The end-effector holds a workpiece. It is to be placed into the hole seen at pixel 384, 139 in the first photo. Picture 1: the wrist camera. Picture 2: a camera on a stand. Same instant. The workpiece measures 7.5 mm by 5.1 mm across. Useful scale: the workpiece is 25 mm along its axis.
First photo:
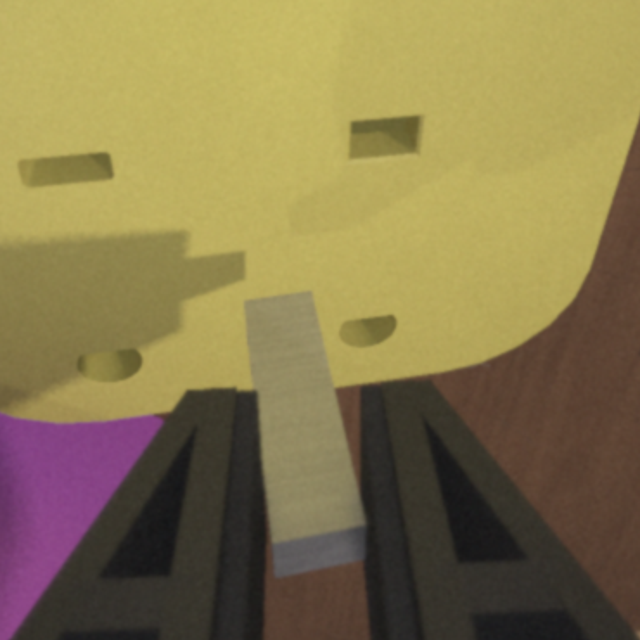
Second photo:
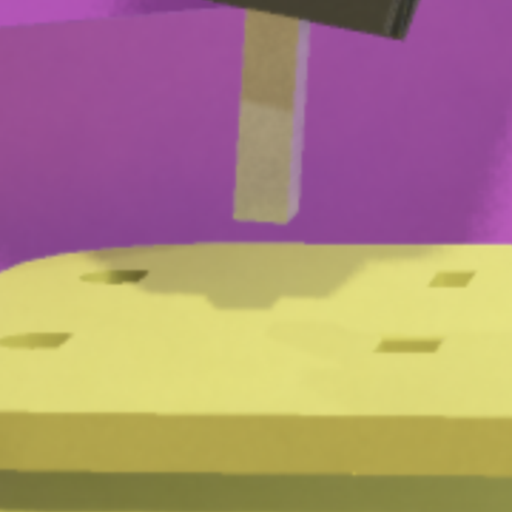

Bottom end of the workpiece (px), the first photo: (278, 311)
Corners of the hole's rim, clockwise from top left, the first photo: (351, 123), (421, 117), (416, 155), (349, 162)
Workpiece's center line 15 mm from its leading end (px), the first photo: (300, 438)
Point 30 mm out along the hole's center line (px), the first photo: (479, 380)
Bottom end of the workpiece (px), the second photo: (266, 214)
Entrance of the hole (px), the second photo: (406, 343)
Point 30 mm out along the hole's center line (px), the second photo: (403, 15)
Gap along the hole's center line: 9.7 mm
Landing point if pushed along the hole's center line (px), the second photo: (267, 316)
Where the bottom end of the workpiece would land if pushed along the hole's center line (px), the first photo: (269, 245)

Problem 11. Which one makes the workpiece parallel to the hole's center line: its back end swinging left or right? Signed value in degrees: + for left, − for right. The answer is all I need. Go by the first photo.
+2

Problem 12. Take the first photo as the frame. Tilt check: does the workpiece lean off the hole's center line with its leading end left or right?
Left

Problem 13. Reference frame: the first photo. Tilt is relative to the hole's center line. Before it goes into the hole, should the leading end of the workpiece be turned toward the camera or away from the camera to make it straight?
toward

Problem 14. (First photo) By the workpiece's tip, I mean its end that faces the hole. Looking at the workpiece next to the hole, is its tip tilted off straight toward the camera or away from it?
Its tip is tilted off away from the camera.

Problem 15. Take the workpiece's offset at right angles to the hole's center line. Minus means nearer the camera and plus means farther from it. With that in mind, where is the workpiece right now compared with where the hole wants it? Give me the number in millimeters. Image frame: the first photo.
+12.0 mm

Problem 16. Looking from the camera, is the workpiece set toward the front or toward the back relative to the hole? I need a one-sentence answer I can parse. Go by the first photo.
It is set toward the back.

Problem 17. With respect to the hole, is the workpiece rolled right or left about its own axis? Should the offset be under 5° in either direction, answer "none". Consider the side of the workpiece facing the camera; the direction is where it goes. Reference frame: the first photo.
none

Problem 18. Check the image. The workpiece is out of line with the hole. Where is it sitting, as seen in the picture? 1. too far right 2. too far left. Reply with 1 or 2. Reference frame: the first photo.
2

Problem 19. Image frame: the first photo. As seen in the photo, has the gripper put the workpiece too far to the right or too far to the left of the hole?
It has put it too far to the left.

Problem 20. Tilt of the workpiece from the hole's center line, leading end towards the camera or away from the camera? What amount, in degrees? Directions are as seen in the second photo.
1° away

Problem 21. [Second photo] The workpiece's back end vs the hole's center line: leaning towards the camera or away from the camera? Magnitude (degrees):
1° towards
